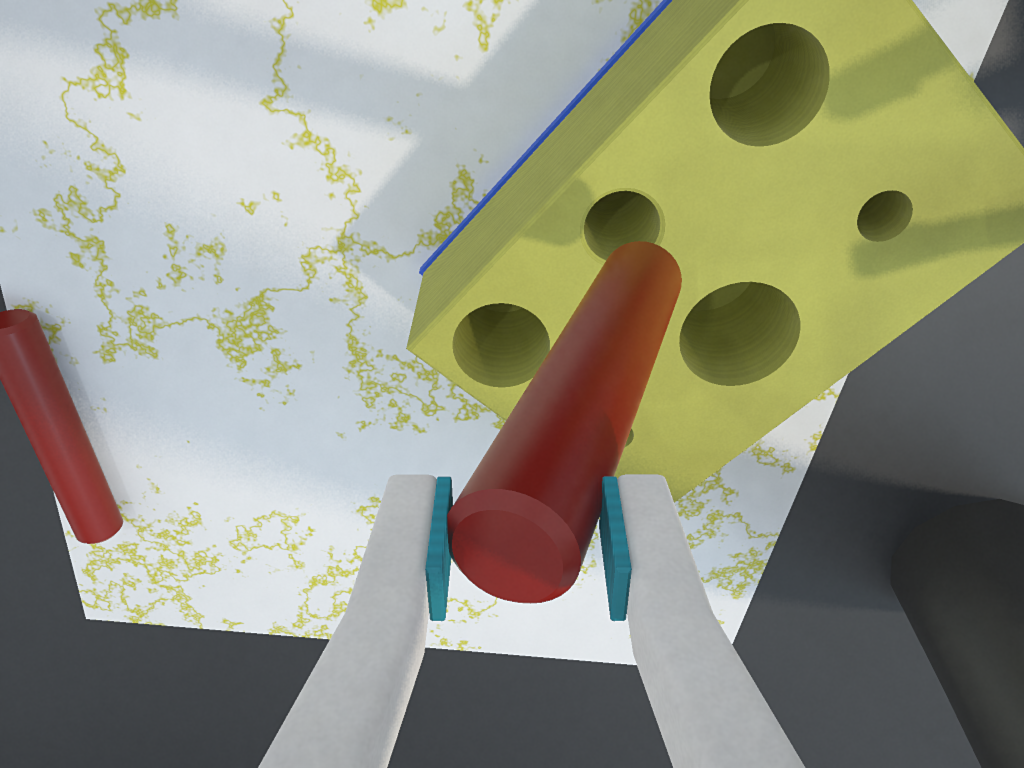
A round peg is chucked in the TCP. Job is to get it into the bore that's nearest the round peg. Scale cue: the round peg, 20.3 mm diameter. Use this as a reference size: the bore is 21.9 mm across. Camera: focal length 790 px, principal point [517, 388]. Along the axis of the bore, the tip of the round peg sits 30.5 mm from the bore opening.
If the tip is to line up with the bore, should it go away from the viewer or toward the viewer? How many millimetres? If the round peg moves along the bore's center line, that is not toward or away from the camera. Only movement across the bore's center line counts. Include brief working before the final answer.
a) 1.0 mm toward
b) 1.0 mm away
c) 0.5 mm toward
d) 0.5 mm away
Tip at [642, 277], bore at [622, 229]
Gap along the axis ≈ 30.5 mm
Pushed straight in, it lands at [628, 230]
Its miss has a component of 3.3 px away from the viewer
Scale that way ≈ 3.24 px/mm
Offset = 3.3 / 3.24 = 1.0 mm
=> a
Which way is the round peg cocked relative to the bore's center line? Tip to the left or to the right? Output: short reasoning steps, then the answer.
Tip at [642, 277]
50 mm back along its center line: [600, 364]
If it were straight, that would be at [675, 385]
The difference has a component of 65.8 px to the left
At about 5.01 px/mm, that's 65.8 / 5.01 = 13.1 mm
Its tail end leans asin(13.1 / 50) = 15° that way, so its tip points to the right
=> right
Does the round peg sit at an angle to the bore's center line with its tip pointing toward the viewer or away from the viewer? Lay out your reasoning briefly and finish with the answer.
Tip at [642, 277]
50 mm back along its center line: [600, 364]
If it were straight, that would be at [675, 385]
The difference has a component of 34.2 px toward the viewer
At about 4.13 px/mm, that's 34.2 / 4.13 = 8.3 mm
Its tail end leans asin(8.3 / 50) = 10° that way, so its tip points away from the viewer
=> away
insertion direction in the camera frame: [0.00, -0.55, 0.83]
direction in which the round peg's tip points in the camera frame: [0.30, -0.47, 0.83]
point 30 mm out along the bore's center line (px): [635, 274]
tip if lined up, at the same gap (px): [635, 275]
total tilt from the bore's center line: 18 degrees
